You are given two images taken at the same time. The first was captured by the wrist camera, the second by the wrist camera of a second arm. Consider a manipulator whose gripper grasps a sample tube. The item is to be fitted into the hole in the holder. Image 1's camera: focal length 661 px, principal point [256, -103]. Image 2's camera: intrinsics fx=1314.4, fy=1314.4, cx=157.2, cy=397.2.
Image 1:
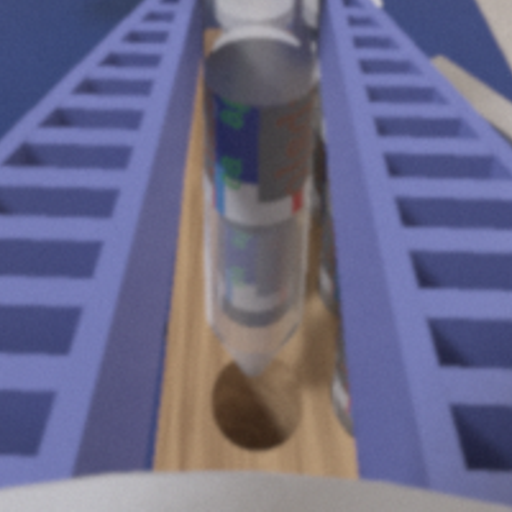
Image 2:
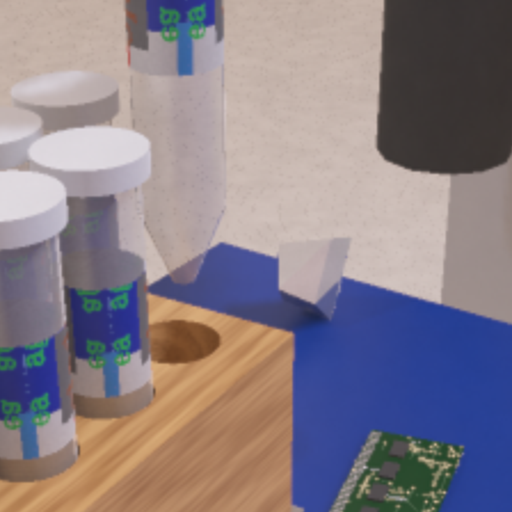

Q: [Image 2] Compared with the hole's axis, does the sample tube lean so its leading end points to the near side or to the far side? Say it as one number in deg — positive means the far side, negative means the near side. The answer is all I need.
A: 0
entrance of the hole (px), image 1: [257, 399]
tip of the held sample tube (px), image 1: [253, 364]
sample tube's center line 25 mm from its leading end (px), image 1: [254, 283]
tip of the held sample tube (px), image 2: [183, 279]
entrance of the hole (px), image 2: [175, 341]
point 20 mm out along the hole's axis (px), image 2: [172, 266]
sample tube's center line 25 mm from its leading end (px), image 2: [180, 180]
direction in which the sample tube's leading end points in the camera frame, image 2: [0.04, 0.85, 0.52]
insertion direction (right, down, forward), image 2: [0.04, 0.85, 0.52]
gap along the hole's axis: 16.0 mm
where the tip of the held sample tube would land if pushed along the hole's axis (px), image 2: [186, 338]
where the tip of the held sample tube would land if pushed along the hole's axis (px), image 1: [252, 410]
